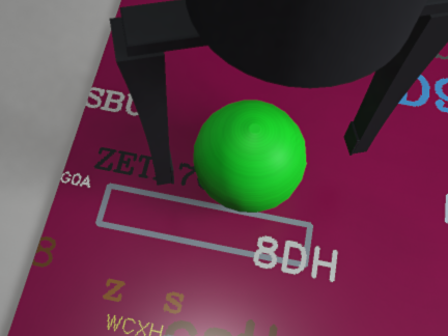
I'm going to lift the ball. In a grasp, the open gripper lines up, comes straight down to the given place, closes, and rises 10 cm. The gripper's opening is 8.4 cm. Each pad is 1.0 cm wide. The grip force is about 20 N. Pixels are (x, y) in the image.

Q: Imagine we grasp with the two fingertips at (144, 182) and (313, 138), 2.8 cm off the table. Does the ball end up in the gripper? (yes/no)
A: yes
